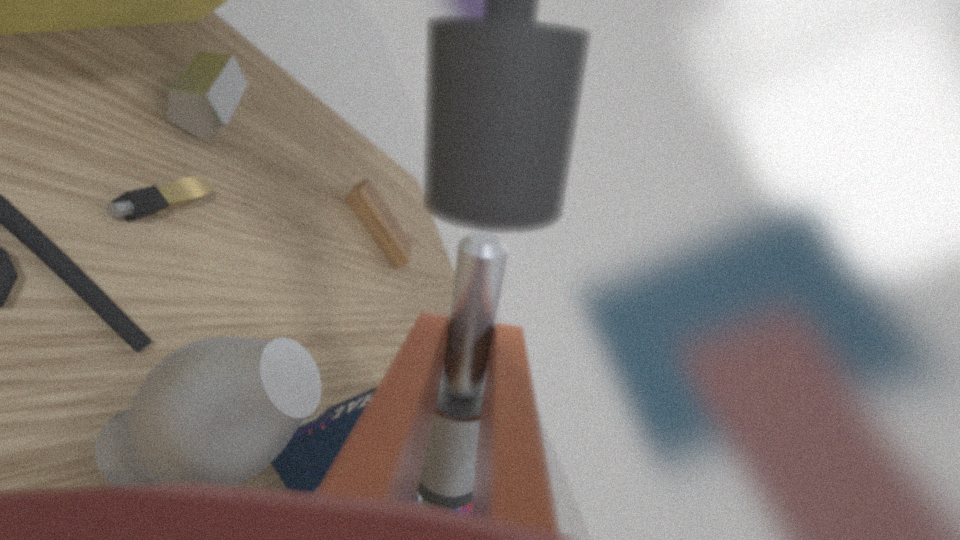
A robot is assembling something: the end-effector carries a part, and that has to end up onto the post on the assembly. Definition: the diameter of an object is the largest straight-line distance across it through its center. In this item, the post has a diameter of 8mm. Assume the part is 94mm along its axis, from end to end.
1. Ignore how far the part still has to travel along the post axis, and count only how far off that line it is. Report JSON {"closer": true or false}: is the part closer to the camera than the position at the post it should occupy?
{"closer": true}
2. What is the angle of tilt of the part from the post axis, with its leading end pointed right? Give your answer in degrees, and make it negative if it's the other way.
4
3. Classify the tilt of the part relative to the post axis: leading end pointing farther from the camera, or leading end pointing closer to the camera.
closer
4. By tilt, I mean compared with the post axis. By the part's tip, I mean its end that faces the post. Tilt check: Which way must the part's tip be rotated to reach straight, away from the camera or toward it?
The tip must be rotated 3° away from the camera.
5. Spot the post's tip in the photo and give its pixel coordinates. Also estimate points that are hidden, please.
(484, 238)
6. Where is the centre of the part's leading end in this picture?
(492, 209)
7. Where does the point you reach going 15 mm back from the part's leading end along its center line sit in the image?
(508, 27)
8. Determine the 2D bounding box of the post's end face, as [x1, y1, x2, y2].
[468, 231, 500, 245]
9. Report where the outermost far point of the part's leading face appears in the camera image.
(495, 192)
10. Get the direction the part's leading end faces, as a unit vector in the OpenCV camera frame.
[-0.07, 0.90, 0.42]
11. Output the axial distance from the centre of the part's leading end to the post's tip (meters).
0.0136 m
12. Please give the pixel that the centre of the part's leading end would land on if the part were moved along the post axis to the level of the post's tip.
(474, 325)
